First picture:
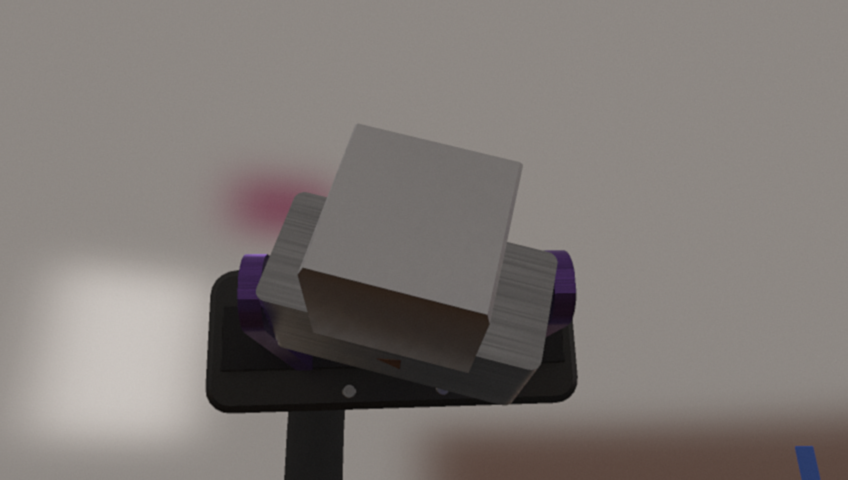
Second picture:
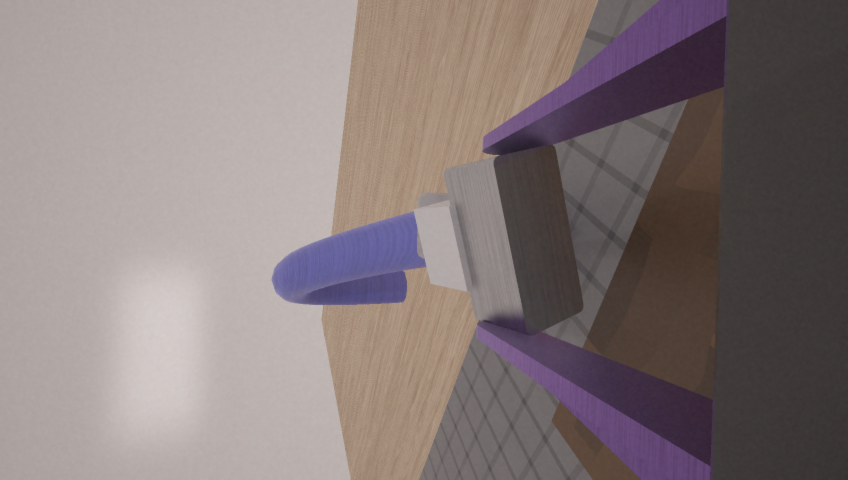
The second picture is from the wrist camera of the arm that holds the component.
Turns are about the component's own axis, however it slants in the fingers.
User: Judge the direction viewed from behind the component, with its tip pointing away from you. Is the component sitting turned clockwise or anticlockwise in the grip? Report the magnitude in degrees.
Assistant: 16.7° anticlockwise

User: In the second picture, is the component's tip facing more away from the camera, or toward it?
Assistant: Away

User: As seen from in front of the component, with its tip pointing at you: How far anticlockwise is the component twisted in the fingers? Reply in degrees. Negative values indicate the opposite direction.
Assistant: -16.7

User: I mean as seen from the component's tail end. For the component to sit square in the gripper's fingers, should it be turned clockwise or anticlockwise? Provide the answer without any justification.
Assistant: Clockwise
